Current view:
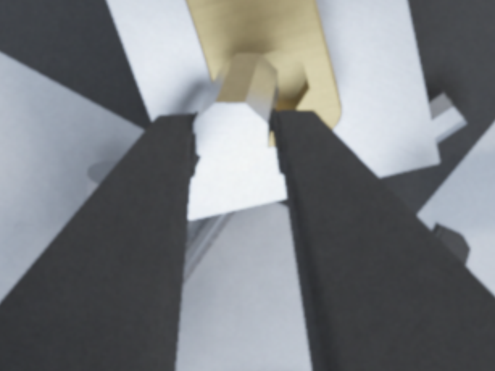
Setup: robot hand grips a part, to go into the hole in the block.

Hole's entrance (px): (274, 84)

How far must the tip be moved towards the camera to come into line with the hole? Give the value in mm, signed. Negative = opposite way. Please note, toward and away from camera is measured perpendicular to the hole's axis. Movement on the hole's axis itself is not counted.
-2

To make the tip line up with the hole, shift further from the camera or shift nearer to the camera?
Further
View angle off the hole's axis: 21°

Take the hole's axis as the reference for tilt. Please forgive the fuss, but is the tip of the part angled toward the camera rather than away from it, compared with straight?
No
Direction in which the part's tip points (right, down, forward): [0.18, -0.40, 0.90]
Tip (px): (248, 82)
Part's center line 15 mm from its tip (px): (240, 107)

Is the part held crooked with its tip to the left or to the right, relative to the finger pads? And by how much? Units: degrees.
7° right
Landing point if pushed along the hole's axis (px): (249, 74)
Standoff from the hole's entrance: 5 mm

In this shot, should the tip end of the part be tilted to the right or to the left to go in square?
It should be tilted to the left.

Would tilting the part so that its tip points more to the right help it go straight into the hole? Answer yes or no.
no
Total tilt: 4°
